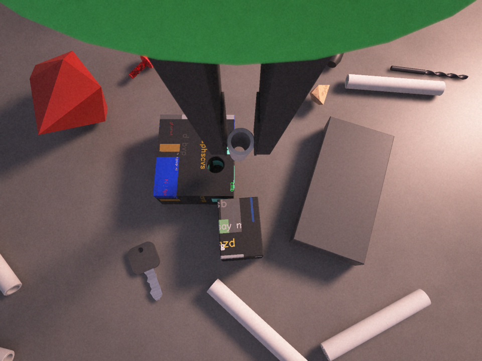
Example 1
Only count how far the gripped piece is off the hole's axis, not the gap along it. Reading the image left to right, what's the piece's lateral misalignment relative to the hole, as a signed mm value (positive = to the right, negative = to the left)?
+18 mm
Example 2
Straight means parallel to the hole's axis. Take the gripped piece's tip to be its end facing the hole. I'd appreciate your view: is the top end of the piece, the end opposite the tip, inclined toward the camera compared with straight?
Yes
